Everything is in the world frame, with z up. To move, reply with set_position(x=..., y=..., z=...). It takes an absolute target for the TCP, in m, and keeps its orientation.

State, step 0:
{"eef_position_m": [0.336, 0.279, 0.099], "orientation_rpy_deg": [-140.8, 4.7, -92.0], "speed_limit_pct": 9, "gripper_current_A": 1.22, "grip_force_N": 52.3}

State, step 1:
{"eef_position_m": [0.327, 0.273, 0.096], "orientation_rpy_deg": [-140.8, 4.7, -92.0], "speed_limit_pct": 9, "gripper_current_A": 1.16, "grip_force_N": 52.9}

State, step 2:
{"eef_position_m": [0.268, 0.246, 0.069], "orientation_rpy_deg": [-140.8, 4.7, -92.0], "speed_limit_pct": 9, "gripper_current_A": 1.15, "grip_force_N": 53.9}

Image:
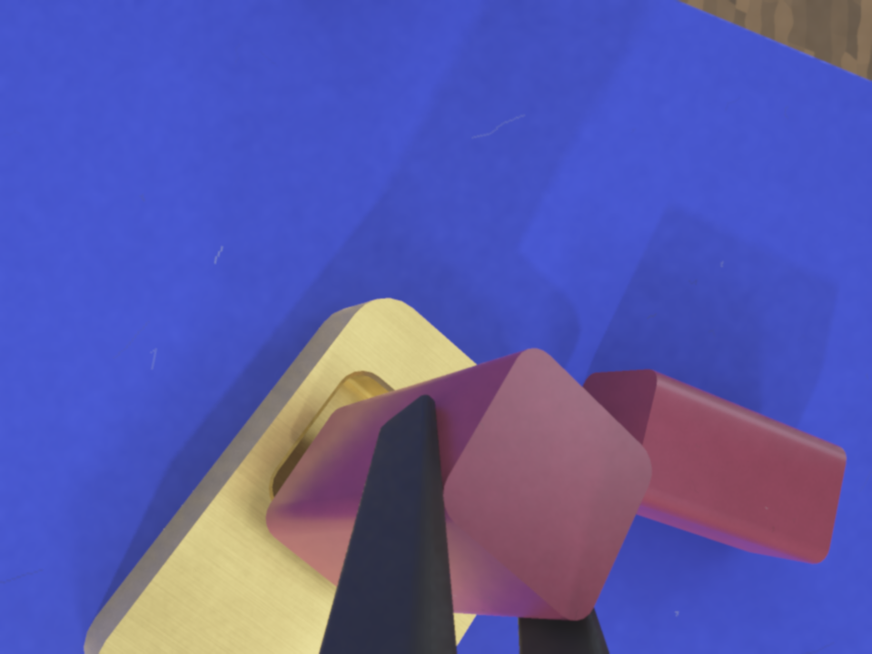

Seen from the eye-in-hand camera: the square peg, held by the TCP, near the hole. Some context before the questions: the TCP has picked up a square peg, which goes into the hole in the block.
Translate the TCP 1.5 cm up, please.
set_position(x=0.268, y=0.246, z=0.084)
